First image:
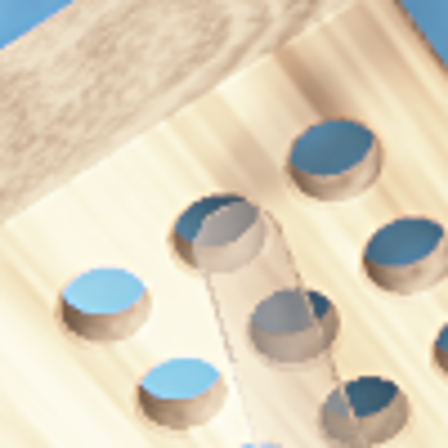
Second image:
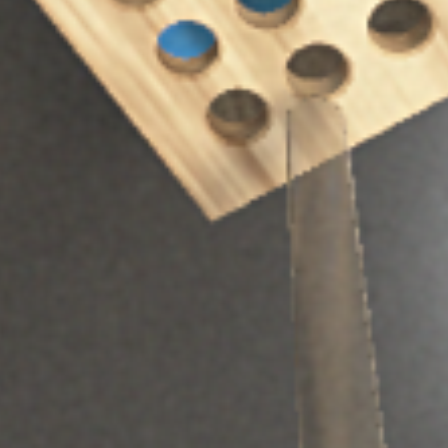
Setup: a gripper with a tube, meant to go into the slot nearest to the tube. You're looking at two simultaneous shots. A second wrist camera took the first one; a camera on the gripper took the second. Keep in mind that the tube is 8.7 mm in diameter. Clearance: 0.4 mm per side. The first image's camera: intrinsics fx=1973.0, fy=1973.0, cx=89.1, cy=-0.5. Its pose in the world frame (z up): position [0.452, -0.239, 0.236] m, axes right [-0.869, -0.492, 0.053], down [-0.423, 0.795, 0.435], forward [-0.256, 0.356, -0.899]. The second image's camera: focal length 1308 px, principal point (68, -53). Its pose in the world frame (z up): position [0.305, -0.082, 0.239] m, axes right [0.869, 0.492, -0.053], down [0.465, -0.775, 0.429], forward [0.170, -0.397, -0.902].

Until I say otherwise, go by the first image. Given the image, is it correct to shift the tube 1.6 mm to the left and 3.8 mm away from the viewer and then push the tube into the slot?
Not yet. Swing the tube's tail end 4° to the left, pivoting on its leading end. Then make that move, and slide it straight in.
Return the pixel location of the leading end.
(237, 238)
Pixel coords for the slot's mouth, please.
(220, 238)
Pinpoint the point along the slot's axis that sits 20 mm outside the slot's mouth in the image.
(244, 357)
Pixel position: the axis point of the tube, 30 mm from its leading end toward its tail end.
(306, 434)
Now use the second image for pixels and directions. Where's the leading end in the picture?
(314, 119)
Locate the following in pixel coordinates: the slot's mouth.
(317, 73)
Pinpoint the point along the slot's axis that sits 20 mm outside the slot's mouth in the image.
(334, 149)
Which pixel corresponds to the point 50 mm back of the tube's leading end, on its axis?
(334, 362)
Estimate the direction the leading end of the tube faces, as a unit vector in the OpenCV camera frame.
[0.12, -0.42, 0.90]
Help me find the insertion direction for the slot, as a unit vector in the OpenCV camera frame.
[0.05, -0.43, 0.90]
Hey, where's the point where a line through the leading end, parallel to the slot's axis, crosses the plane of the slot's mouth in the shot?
(309, 96)
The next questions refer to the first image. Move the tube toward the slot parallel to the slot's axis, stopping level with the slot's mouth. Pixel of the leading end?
(229, 203)
